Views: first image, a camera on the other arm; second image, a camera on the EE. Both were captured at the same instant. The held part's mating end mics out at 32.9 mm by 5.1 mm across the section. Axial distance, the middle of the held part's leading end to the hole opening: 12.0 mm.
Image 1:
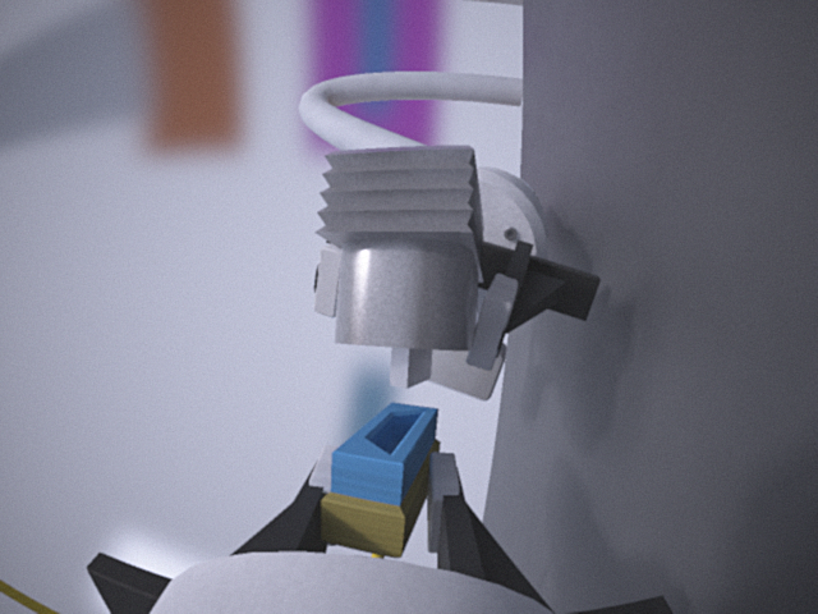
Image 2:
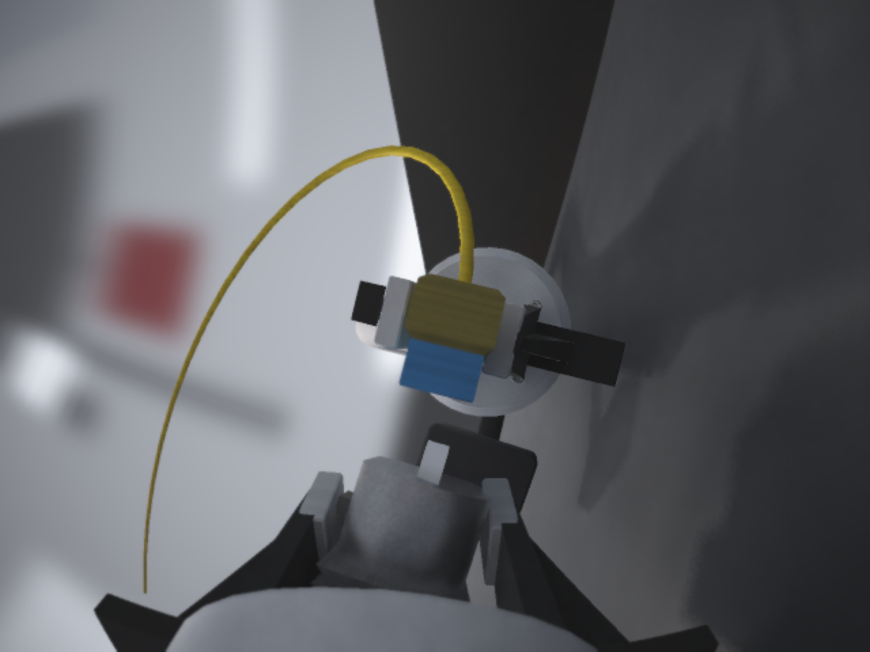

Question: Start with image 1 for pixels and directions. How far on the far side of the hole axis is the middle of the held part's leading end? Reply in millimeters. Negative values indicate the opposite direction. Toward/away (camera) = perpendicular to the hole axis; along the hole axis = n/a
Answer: -0.6
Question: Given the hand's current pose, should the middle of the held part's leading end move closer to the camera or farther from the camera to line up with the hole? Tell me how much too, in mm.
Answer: farther, 0.6 mm
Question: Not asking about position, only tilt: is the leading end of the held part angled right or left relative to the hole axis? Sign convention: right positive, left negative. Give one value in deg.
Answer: 1.5
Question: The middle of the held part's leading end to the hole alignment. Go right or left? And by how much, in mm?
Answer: left, 2.9 mm
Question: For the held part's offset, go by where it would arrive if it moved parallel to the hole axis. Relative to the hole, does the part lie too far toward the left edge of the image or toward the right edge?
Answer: It lies too far toward the right edge.
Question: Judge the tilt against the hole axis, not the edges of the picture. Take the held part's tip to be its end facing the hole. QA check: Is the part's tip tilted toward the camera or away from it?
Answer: The tip is tilted 6.3° toward the camera.
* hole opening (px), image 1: (395, 425)
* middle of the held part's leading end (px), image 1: (410, 382)
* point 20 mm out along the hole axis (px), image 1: (401, 350)
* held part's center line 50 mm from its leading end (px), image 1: (421, 192)
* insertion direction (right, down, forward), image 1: [-0.08, 1.00, 0.00]
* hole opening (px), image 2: (438, 394)
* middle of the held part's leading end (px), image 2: (438, 443)
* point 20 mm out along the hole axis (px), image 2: (419, 469)
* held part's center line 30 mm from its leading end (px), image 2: (404, 552)
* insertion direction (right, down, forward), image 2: [0.24, -0.96, 0.17]
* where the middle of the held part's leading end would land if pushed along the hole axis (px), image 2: (449, 397)
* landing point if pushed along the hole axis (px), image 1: (407, 427)
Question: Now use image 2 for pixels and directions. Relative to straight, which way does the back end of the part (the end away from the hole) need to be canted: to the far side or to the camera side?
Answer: Far side
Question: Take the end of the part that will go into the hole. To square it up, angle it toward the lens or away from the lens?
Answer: Toward the lens
